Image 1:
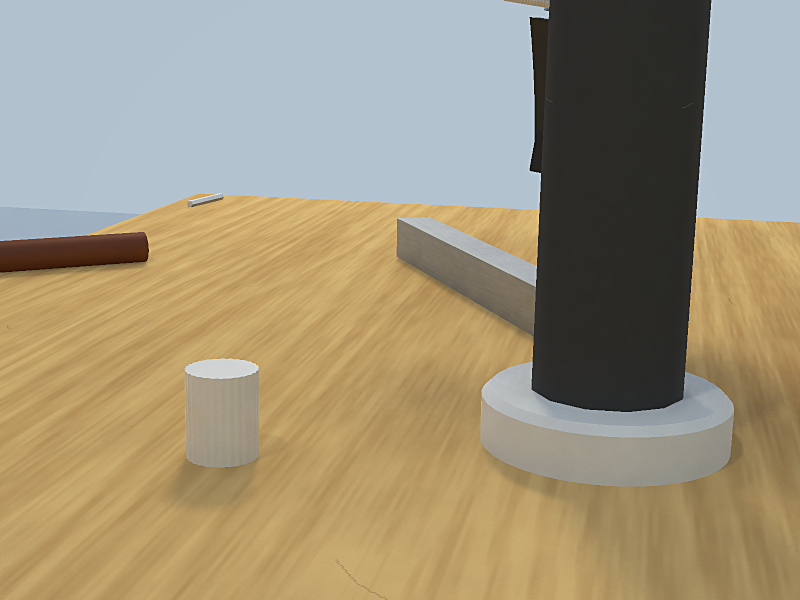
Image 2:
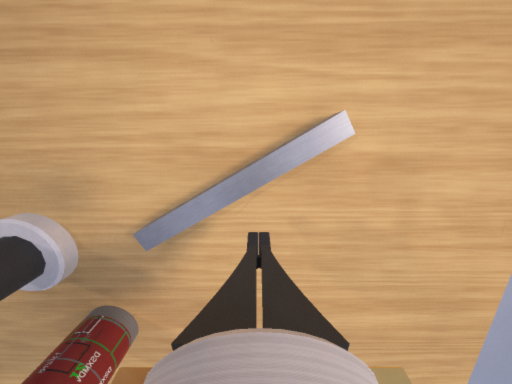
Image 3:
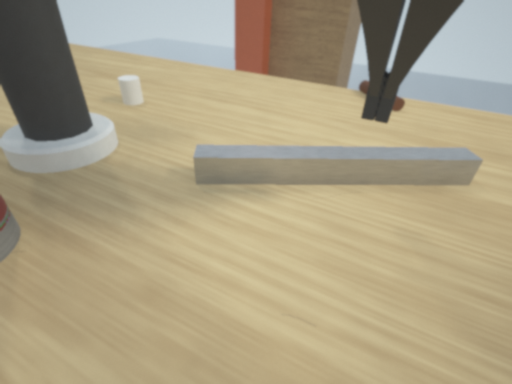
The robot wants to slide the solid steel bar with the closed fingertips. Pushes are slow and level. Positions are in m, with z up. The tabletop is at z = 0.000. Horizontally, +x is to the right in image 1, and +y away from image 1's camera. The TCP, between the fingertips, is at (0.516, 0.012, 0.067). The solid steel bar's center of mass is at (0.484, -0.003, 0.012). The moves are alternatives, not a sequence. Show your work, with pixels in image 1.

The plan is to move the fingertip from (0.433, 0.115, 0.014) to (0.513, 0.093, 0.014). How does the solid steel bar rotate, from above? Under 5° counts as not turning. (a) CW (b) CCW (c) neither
Center of mass: (480, 271)
Path: (390, 231) to (517, 239)
Looking along the push, its line passes 0.101 m left of the center of mass.
Pushing on the left turns it clockwise.
Answer: a

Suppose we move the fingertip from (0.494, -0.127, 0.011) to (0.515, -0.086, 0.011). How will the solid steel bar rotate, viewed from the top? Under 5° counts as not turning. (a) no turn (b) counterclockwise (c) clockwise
Center of mass: (480, 271)
Path: (520, 328) to (554, 309)
Looking along the push, its line passes 0.065 m right of the center of mass.
Pushing on the right turns it counterclockwise.
Answer: b

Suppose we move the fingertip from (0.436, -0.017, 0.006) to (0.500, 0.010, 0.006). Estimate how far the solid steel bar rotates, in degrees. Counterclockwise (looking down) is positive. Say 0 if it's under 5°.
Center of mass: (480, 271)
Path: (393, 286) to (508, 278)
Looking along the push, its line passes 0.005 m left of the center of mass.
Pushing on the left turns it clockwise.
Answer: -20
